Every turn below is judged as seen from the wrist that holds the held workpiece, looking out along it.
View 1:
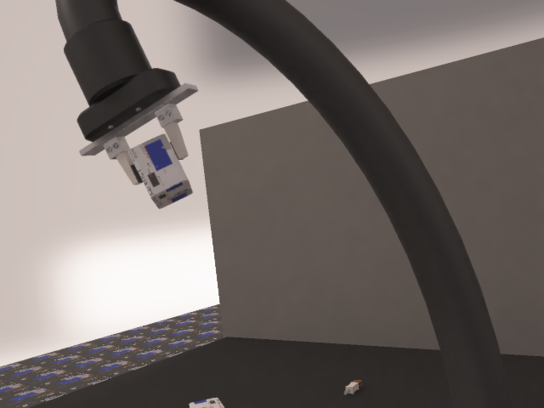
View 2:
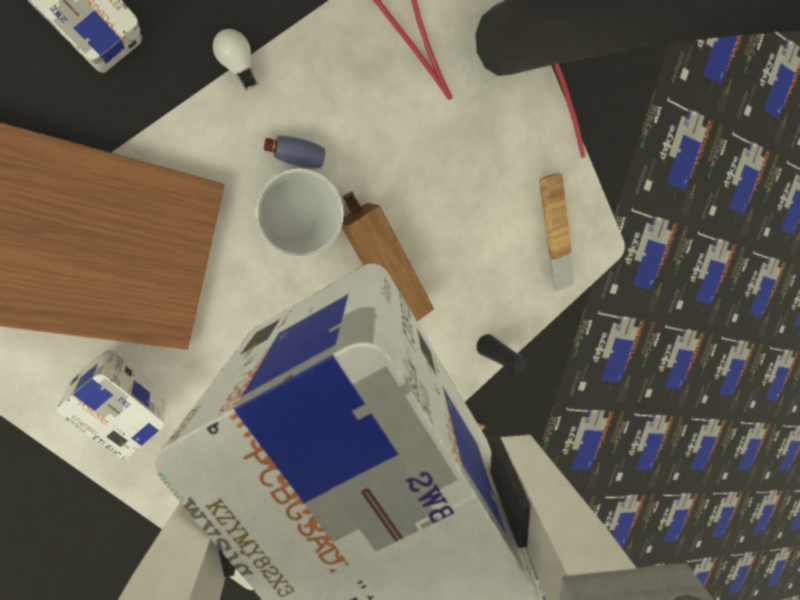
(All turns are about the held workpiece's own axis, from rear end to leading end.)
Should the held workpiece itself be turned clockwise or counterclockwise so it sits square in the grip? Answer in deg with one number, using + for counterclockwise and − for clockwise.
-27
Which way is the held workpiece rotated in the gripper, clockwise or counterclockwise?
counterclockwise
